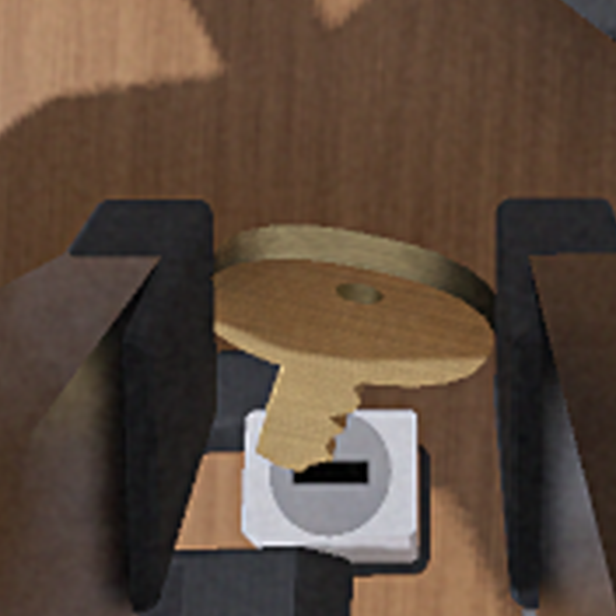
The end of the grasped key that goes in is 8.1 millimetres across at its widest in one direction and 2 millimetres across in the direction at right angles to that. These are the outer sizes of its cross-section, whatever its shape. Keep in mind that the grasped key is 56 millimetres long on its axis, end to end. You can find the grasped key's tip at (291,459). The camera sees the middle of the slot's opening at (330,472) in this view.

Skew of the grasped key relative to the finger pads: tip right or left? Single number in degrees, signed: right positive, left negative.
-11

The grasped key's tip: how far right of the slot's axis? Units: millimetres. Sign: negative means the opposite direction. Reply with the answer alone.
-3

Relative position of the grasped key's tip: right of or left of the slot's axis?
Left

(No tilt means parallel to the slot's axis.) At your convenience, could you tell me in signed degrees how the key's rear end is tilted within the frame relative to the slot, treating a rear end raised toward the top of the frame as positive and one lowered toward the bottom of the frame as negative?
+8°

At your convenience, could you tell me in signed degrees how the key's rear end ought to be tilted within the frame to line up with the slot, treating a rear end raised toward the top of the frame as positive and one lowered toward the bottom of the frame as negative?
-8°

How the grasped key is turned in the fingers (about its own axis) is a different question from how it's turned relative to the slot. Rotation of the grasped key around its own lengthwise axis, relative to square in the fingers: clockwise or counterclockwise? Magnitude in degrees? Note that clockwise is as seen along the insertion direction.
Clockwise, 9°

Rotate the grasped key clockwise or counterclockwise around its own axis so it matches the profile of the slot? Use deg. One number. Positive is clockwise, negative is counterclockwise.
-9

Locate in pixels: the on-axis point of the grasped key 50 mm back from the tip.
(361,280)

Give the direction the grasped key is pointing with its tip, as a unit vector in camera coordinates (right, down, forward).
[-0.21, 0.55, 0.81]

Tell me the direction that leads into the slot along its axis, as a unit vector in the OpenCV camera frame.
[-0.02, 0.43, 0.90]

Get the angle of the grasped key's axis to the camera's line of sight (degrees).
18°

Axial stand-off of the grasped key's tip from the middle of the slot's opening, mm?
Hard to tell when looking along the axis: roughly 0 to 20 mm. A side view would help.

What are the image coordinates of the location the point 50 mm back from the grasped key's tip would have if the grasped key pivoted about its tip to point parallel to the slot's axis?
(242,366)

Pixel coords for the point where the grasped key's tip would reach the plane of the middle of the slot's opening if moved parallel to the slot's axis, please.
(301,480)
